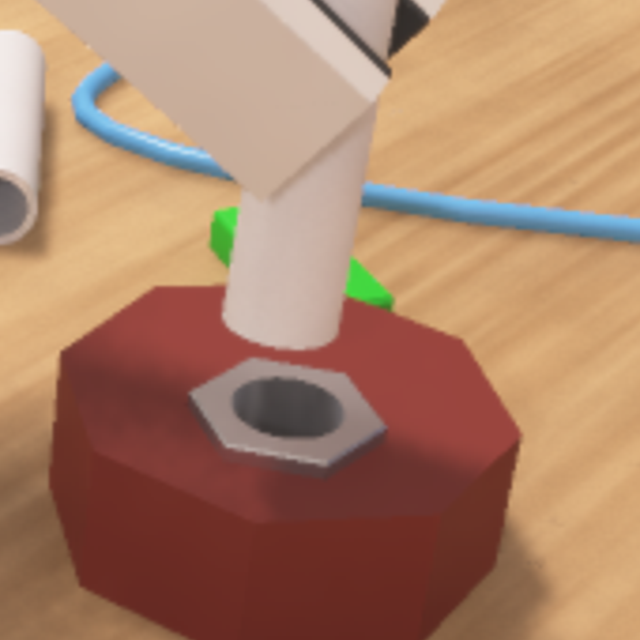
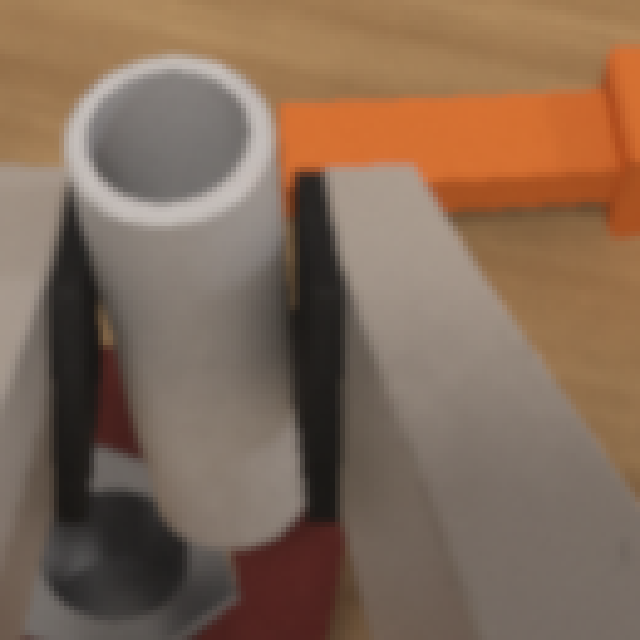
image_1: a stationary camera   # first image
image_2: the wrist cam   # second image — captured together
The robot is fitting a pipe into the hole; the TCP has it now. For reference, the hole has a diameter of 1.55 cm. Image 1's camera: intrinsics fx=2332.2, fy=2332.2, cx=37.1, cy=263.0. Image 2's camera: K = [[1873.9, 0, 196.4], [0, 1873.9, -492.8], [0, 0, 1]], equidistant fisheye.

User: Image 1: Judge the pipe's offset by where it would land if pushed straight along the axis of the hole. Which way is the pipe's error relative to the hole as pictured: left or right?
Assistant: Left
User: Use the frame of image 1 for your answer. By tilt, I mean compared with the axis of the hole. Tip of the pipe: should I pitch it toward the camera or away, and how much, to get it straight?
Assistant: Away, 5°
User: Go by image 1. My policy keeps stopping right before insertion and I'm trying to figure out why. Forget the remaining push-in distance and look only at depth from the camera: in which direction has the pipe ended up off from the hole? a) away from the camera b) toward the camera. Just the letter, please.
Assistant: b
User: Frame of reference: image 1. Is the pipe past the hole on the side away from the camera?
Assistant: No
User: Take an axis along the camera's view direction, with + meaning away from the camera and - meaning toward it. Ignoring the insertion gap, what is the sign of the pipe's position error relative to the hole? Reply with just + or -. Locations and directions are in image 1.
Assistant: -
